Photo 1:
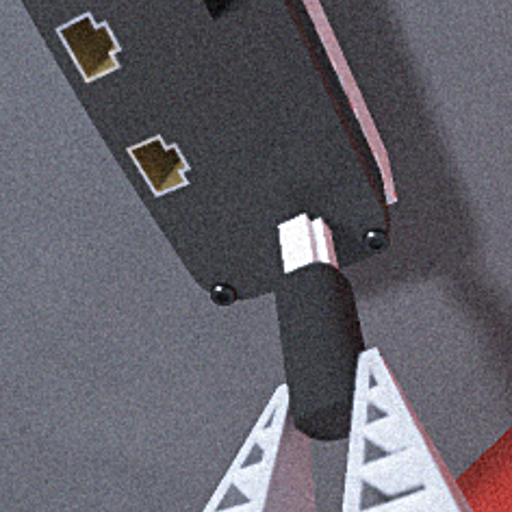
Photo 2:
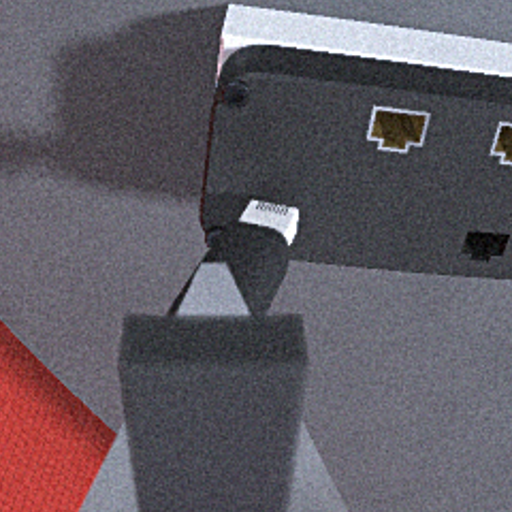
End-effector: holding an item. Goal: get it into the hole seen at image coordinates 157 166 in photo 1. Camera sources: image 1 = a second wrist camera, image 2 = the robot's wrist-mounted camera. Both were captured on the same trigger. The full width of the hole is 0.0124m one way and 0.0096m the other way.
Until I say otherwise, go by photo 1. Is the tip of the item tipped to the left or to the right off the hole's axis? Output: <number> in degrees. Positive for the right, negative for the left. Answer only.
-9
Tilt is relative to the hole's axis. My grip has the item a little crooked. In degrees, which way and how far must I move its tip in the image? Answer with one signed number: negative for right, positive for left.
-9°
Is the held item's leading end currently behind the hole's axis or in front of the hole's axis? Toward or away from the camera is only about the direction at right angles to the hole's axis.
Behind
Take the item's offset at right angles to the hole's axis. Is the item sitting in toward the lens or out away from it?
out
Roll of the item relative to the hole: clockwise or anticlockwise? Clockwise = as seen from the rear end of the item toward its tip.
Anticlockwise
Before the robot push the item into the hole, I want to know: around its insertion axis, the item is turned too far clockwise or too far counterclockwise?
Too far counterclockwise
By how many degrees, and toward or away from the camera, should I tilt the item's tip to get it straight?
13 degrees, away from the camera.
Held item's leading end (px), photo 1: (304, 232)
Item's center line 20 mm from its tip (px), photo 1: (316, 303)
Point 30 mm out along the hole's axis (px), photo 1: (131, 244)
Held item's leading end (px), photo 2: (274, 215)
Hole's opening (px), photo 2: (398, 126)
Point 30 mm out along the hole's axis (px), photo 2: (419, 193)
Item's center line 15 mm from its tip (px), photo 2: (255, 249)
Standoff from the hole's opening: 6 mm
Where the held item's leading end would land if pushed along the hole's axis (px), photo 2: (274, 201)
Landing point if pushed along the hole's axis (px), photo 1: (303, 217)
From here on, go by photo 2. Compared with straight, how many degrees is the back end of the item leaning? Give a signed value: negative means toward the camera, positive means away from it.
-4°
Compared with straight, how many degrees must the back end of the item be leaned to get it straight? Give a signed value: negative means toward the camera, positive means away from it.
+4°
